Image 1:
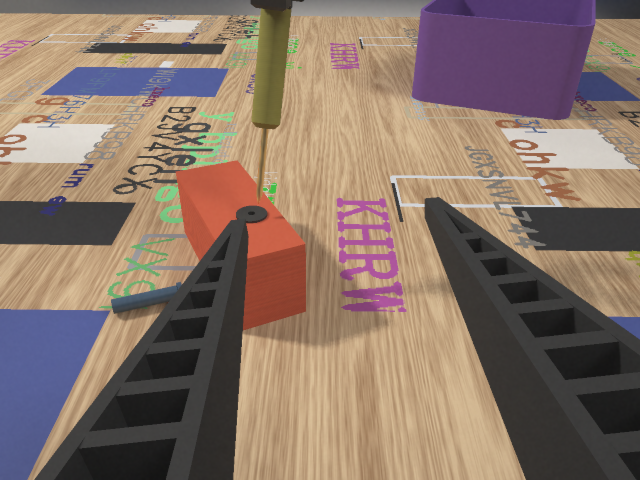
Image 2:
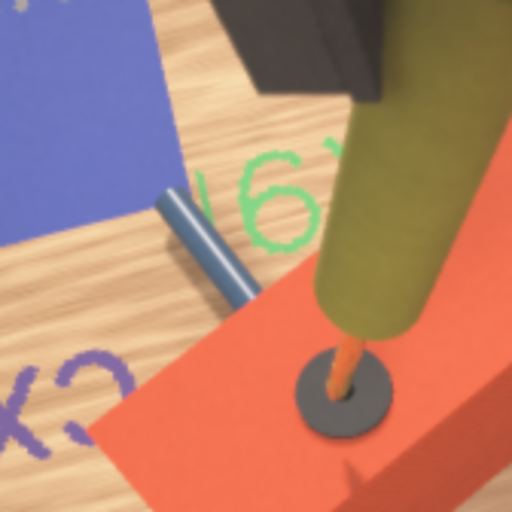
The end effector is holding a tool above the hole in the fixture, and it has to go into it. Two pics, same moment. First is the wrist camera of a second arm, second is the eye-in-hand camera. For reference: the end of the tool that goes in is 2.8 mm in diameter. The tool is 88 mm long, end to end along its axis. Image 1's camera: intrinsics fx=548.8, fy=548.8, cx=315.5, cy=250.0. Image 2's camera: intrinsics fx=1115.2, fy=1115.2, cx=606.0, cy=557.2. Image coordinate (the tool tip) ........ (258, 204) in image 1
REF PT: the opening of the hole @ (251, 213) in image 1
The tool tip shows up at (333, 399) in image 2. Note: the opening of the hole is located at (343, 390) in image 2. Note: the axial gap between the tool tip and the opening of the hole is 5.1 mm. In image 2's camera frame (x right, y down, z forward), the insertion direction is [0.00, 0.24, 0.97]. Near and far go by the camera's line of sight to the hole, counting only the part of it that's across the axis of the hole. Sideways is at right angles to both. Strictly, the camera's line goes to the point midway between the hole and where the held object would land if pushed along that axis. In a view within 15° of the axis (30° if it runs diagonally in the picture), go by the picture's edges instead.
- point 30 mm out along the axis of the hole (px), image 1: (247, 148)
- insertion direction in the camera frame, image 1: [-0.01, 0.83, 0.56]
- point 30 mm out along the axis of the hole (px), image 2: (281, 286)
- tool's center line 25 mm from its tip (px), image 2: (359, 322)
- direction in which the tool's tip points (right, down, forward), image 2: [-0.34, 0.22, 0.92]
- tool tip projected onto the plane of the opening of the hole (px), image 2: (341, 413)
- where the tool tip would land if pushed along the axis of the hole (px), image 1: (258, 214)

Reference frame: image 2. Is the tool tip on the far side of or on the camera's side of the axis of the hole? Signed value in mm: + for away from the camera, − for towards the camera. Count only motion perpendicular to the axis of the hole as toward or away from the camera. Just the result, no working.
-2.9

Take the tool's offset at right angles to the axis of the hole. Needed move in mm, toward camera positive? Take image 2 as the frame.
-2.9 mm

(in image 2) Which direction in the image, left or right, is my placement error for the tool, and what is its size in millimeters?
Left, 1.8 mm

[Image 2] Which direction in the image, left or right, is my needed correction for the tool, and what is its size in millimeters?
Right, 1.8 mm

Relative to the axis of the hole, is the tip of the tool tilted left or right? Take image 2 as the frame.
left

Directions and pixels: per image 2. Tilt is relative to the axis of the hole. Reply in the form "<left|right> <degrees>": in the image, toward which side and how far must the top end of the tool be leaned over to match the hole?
left 16.4

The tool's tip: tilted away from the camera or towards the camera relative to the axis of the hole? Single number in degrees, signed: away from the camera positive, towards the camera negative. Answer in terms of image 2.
11.6

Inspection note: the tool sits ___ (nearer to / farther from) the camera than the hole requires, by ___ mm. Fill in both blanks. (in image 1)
Nearer to, 1.4 mm
